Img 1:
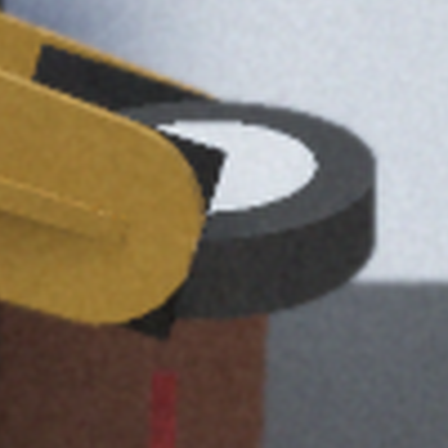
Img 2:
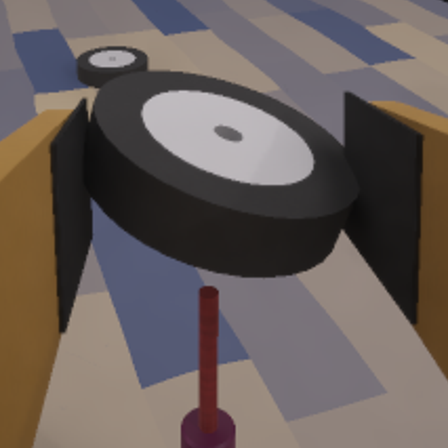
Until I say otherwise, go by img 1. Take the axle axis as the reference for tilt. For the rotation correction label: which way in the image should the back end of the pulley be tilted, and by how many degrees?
Right, 3°
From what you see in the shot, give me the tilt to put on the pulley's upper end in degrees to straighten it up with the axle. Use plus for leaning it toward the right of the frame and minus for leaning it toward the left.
3°
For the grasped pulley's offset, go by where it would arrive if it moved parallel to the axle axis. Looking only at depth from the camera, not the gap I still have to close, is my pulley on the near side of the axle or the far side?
It's on the near side.
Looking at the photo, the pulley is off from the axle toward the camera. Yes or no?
Yes
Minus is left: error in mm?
4 mm
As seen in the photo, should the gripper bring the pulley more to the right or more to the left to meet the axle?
It should bring it more to the left.
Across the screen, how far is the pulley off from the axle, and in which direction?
4 mm to the right
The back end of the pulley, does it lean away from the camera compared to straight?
No
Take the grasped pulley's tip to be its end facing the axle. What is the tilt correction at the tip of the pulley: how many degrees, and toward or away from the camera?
17° toward the camera
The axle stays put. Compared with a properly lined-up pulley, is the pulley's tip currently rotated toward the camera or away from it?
The tip is rotated 17° away from the camera.
